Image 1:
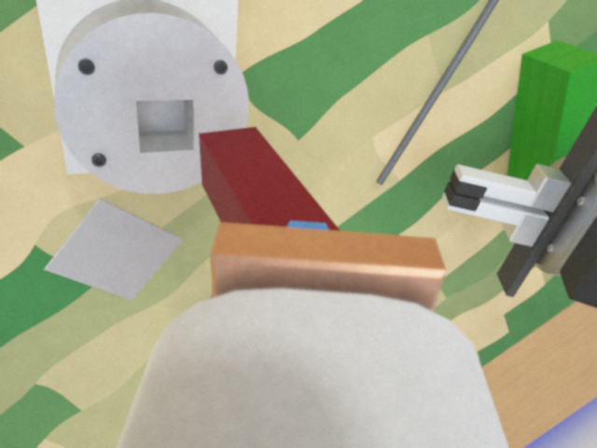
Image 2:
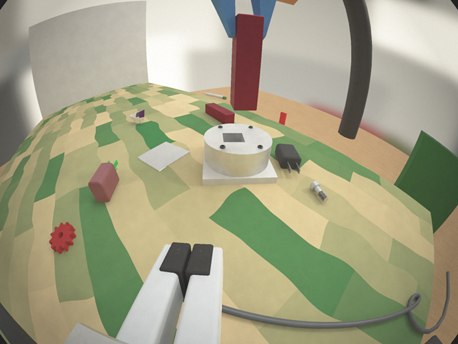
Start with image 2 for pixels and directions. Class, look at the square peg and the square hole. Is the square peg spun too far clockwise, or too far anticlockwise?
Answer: anticlockwise

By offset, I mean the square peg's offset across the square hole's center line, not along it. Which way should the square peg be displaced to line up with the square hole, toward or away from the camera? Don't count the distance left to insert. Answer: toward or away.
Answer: away

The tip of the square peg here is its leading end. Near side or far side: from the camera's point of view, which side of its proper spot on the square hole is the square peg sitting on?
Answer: Near side

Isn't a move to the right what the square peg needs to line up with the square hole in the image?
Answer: No

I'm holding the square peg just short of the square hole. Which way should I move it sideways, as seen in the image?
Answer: Left.

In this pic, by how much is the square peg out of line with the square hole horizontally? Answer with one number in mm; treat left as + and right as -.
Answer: -8.4 mm

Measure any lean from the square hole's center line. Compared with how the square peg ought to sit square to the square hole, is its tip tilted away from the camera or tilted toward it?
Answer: Away from the camera

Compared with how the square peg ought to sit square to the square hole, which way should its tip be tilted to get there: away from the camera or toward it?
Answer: Toward it

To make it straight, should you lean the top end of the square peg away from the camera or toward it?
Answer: away
